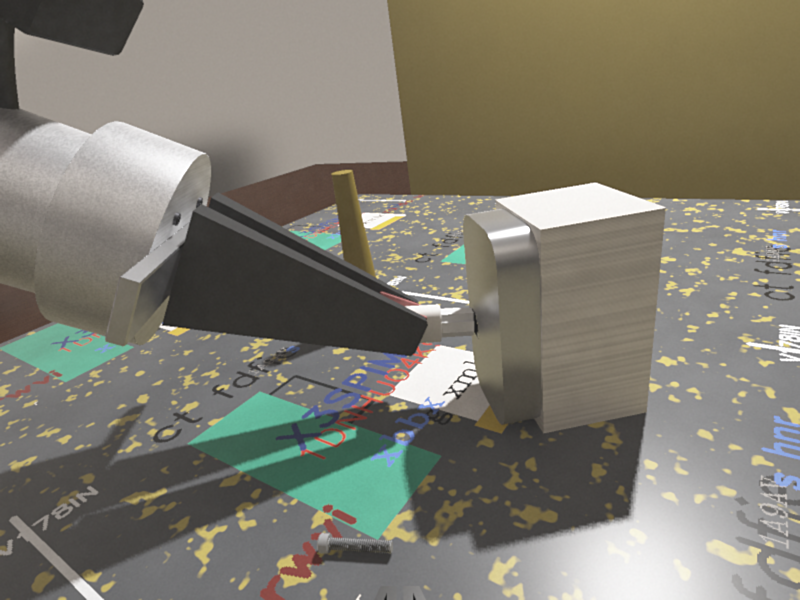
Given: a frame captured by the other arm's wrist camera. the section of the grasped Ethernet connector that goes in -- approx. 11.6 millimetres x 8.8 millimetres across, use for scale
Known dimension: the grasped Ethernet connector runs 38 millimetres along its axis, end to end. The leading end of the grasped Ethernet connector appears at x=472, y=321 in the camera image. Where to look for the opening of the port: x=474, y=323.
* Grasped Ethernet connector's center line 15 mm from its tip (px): x=440, y=323
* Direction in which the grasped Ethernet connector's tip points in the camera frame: [1.00, -0.06, 0.02]
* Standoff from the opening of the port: 0.9 mm
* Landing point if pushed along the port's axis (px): x=474, y=320
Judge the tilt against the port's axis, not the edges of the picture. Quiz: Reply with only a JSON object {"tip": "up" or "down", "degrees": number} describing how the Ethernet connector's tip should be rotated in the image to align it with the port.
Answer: {"tip": "up", "degrees": 7}
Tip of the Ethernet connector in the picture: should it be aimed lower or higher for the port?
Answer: higher
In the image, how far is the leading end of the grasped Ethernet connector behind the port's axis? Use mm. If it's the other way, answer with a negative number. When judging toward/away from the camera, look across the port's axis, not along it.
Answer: 0.0
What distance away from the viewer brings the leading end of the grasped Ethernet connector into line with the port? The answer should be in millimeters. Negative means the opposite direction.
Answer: 0.0
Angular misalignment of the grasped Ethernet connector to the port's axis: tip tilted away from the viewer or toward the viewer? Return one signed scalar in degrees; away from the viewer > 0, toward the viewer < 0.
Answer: -3
